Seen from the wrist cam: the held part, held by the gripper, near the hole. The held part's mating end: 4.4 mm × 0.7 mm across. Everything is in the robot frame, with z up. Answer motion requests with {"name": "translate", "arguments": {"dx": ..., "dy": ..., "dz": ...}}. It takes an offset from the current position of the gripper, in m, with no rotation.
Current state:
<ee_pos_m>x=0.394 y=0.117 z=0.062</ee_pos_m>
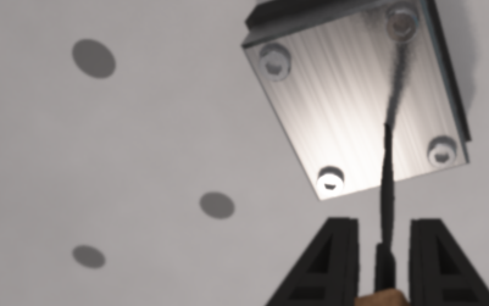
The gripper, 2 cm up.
{"name": "translate", "arguments": {"dx": 0.000, "dy": 0.000, "dz": 0.020}}
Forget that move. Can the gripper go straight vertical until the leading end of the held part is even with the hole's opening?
{"name": "translate", "arguments": {"dx": 0.000, "dy": 0.000, "dz": 0.000}}
